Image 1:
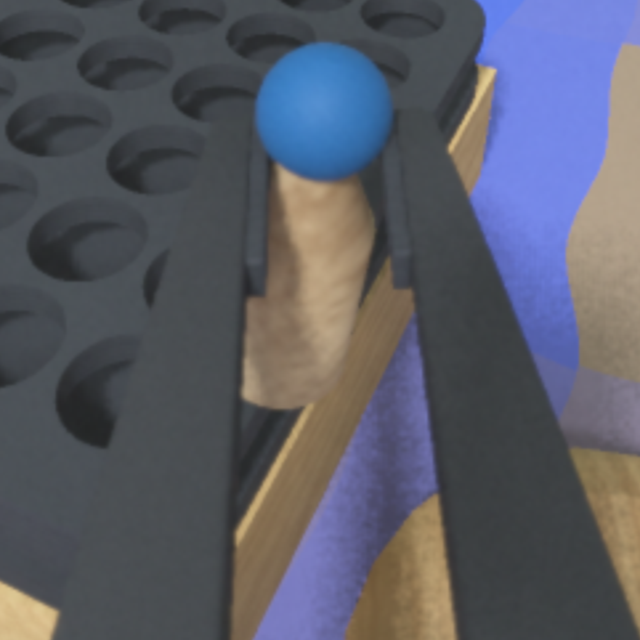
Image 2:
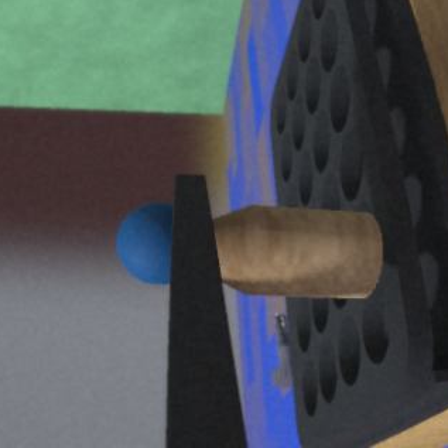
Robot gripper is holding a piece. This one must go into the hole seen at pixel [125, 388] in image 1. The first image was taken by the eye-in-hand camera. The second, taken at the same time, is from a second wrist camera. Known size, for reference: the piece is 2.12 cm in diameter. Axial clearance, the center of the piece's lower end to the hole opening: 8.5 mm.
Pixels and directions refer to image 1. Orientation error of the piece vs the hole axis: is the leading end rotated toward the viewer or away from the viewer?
Away
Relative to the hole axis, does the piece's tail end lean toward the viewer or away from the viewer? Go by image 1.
Toward
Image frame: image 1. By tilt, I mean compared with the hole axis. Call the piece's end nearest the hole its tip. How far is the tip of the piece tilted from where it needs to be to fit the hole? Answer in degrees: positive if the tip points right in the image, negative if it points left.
-5°
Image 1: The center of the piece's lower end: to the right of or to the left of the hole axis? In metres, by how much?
0.0250 m right
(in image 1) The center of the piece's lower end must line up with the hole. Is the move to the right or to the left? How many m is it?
0.0250 m left
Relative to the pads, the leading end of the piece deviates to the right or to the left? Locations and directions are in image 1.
Left
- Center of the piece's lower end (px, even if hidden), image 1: [280, 353]
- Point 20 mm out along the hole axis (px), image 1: [120, 302]
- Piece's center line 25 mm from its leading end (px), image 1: [300, 244]
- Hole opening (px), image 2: [375, 324]
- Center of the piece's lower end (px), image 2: [365, 255]
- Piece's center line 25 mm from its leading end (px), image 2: [268, 250]
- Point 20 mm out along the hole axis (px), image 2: [303, 327]
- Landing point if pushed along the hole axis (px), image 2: [397, 254]
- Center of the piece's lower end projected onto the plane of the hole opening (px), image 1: [279, 387]
